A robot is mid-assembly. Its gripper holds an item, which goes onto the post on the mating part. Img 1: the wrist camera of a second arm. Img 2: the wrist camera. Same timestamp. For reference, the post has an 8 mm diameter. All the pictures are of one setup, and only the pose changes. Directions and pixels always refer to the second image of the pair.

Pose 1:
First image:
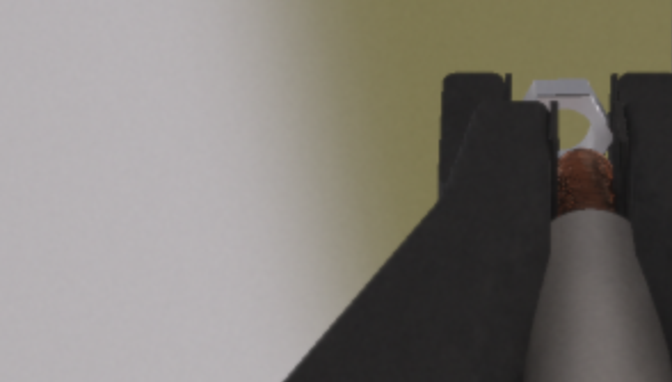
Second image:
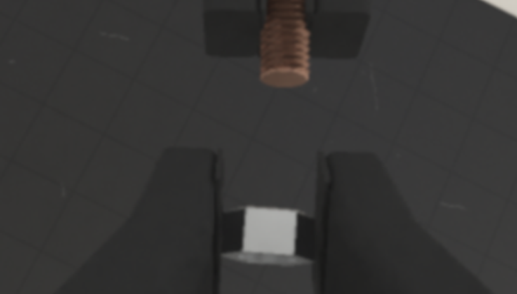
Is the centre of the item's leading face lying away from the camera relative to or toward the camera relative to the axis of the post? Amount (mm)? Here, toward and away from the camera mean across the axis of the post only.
Toward, 2.4 mm
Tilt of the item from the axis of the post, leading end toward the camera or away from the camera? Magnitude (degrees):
Toward, 2.7°

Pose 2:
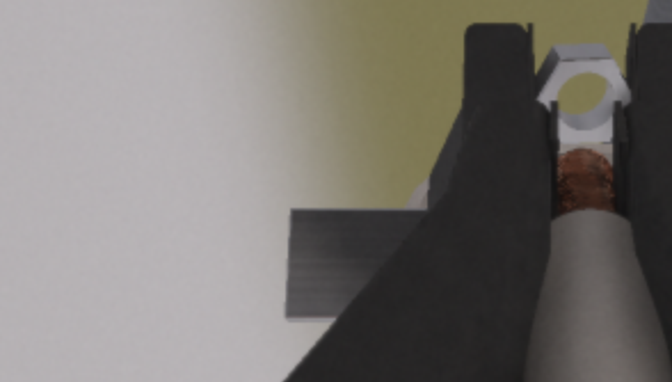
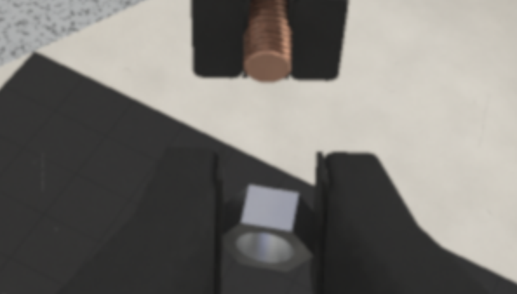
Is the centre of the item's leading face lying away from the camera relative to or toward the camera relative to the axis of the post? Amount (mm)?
Away, 1.7 mm
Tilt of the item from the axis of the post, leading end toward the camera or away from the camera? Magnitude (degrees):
Toward, 3.1°

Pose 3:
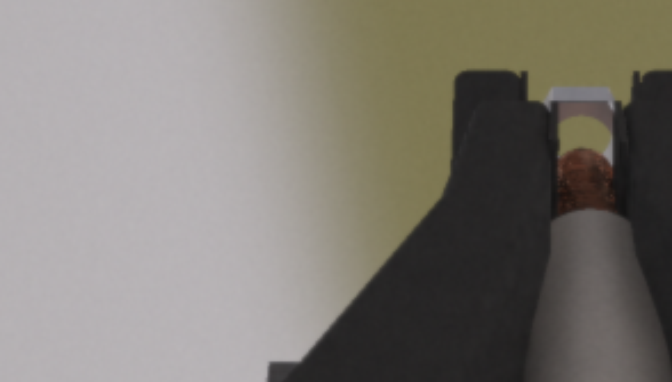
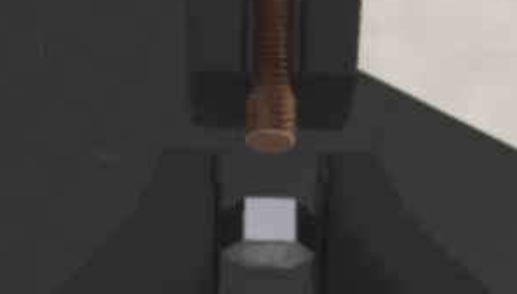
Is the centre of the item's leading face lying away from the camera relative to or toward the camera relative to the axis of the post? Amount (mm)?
0.0 mm
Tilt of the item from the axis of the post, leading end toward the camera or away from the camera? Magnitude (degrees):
0.0°

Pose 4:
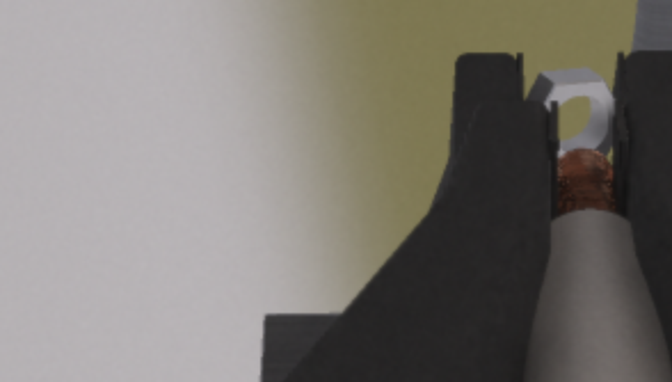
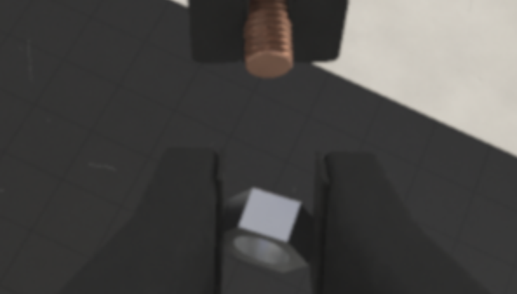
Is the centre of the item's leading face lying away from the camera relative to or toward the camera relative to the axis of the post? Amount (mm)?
Toward, 1.7 mm
